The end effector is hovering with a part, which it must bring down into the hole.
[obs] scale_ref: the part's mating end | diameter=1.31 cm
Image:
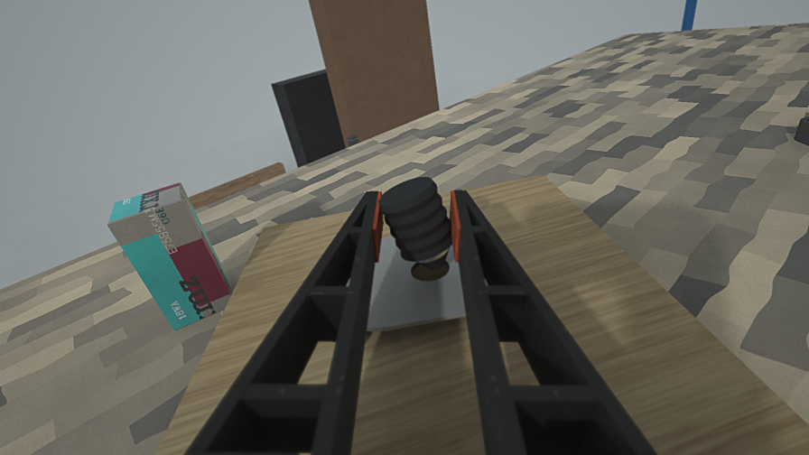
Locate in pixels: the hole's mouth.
[430, 268]
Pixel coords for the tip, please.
[436, 264]
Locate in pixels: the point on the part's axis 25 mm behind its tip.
[410, 203]
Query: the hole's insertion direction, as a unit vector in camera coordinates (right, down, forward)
[0.17, 0.85, 0.49]
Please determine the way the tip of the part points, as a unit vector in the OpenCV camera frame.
[0.38, 0.84, 0.40]
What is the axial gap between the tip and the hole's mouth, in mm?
2.9 mm
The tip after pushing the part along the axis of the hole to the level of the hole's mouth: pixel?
[437, 271]
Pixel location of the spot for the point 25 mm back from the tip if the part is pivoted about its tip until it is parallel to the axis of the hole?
[427, 201]
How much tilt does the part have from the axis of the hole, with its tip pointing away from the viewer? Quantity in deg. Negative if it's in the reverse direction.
-5
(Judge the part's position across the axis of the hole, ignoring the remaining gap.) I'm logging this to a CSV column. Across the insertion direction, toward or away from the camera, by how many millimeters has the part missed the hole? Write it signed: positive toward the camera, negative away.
2.3
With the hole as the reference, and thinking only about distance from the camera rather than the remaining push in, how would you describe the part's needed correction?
Further from the camera
